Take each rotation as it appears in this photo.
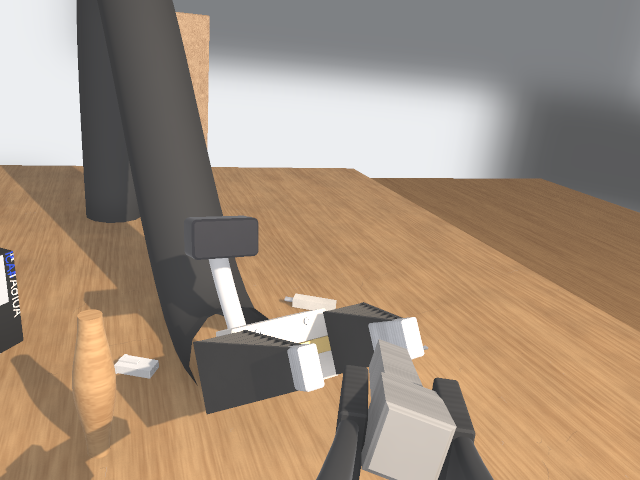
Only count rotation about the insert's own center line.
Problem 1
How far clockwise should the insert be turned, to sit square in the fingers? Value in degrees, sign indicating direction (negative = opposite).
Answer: -12

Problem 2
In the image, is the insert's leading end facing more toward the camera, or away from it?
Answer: Away

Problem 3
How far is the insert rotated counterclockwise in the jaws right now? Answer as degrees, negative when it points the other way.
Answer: -12
